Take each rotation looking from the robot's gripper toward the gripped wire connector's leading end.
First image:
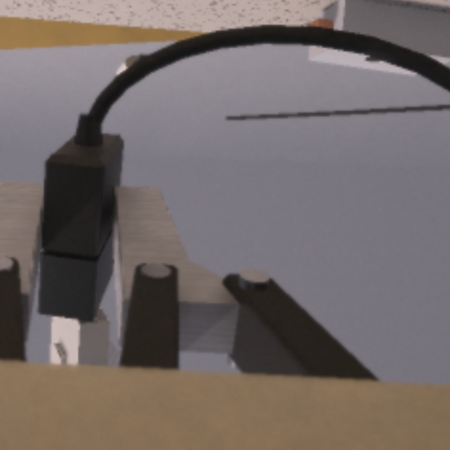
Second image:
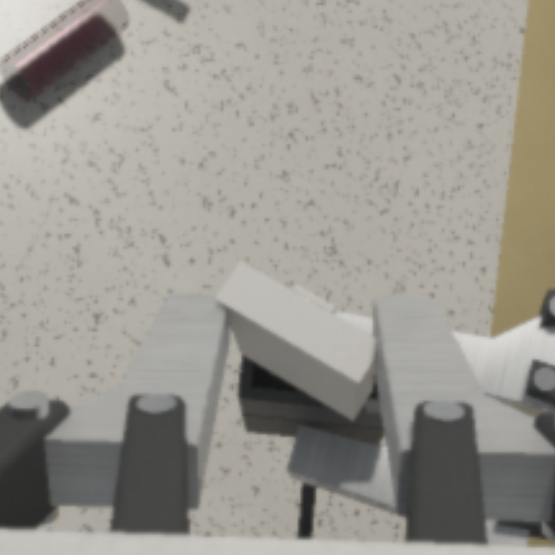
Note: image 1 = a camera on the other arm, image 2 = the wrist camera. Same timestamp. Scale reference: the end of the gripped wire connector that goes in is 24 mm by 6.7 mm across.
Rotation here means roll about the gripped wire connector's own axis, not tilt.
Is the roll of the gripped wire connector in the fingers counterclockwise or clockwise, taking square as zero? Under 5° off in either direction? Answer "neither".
Clockwise

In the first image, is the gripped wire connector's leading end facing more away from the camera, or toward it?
Toward

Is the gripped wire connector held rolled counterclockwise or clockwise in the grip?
Clockwise
